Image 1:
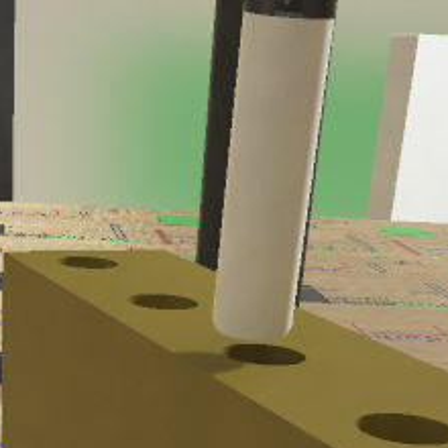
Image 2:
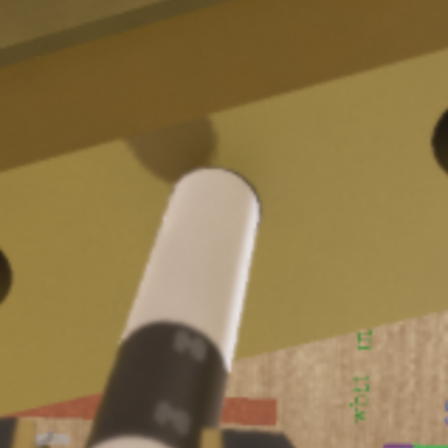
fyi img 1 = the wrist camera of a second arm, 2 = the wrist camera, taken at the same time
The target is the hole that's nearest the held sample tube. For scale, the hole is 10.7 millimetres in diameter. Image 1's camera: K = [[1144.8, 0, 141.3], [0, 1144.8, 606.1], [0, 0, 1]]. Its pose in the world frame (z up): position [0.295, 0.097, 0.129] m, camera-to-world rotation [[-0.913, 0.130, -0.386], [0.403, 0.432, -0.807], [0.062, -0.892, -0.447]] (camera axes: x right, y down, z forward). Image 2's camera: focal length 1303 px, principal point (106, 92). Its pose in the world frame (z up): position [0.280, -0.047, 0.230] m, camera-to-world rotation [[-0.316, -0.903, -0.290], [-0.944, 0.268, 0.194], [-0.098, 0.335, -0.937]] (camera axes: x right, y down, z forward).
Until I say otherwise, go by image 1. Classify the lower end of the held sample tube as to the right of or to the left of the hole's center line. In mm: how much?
2 mm left
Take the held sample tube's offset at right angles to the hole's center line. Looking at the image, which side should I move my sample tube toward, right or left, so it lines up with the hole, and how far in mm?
Right, 2 mm
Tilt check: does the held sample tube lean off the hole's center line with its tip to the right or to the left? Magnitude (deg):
1° left
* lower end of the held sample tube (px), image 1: (251, 329)
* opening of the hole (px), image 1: (263, 354)
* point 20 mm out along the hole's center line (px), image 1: (282, 186)
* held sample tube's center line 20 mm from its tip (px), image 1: (271, 160)
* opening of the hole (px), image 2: (214, 210)
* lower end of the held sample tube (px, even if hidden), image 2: (214, 205)
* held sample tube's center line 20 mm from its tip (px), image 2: (192, 289)
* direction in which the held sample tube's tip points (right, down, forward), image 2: [0.18, -0.33, 0.93]
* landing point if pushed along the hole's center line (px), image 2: (215, 194)
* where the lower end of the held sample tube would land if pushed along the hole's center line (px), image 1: (248, 353)
